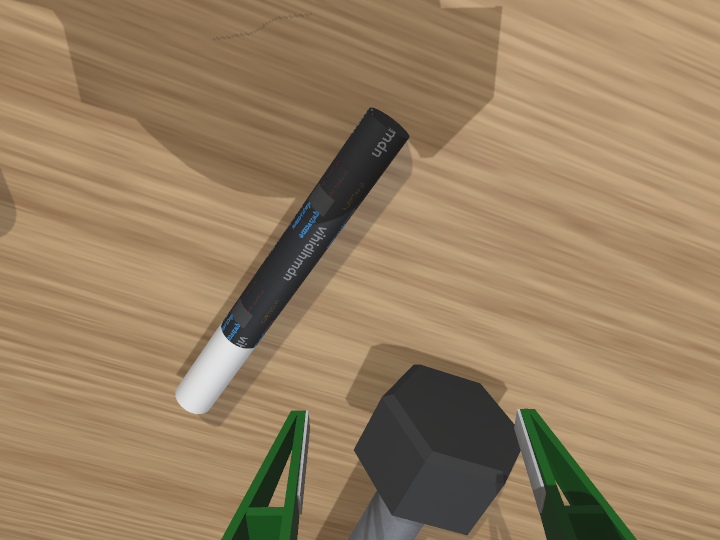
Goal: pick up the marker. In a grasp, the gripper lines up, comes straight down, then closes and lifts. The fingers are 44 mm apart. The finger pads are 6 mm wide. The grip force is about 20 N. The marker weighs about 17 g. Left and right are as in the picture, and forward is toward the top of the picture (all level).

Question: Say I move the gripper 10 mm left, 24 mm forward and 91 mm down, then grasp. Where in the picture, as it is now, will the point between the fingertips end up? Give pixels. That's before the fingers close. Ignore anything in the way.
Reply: (363, 162)

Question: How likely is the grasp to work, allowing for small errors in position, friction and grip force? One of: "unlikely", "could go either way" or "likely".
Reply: unlikely

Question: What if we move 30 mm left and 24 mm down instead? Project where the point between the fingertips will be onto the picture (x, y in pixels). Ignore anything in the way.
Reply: (285, 350)
